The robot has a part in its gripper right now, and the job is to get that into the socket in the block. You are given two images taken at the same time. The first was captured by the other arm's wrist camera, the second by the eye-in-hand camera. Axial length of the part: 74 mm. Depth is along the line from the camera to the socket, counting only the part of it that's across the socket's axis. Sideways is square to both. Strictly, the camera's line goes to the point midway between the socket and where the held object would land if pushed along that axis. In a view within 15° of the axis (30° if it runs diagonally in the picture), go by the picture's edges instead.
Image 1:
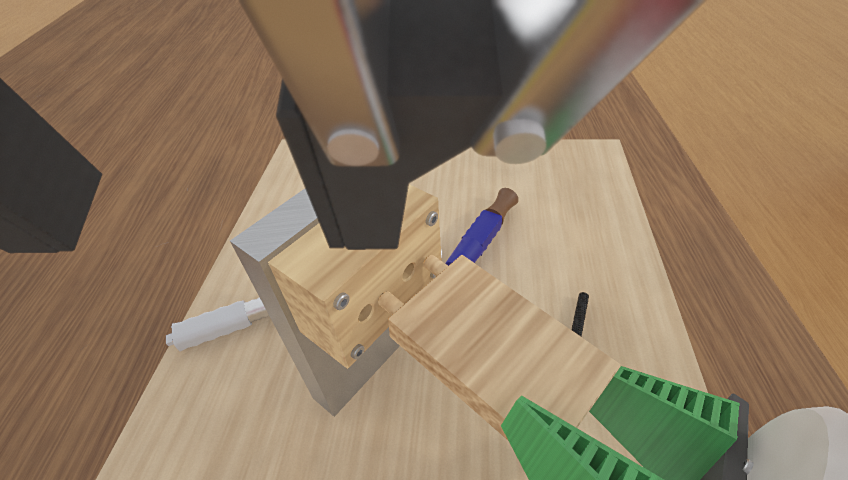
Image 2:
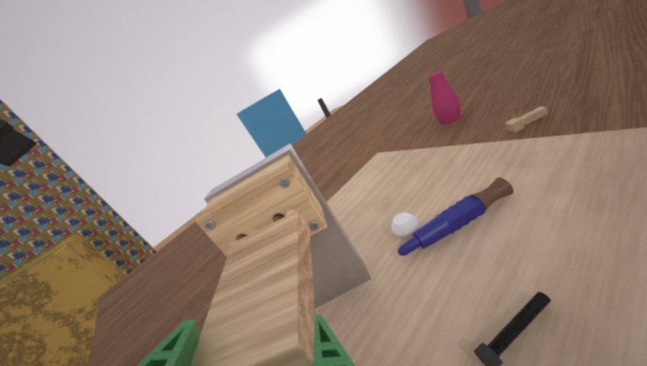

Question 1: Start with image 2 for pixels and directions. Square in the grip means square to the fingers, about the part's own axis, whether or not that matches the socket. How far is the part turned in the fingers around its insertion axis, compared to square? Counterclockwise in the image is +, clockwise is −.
31°
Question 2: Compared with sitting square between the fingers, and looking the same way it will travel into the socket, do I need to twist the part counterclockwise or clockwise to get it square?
clockwise
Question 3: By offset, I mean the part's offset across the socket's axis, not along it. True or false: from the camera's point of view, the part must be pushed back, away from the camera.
True
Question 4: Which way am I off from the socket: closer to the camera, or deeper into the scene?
Closer to the camera.
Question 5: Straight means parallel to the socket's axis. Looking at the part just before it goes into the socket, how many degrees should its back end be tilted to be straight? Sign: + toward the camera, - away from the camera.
+7°
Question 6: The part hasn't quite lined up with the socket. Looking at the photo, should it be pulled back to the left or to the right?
It should be pulled back to the left.
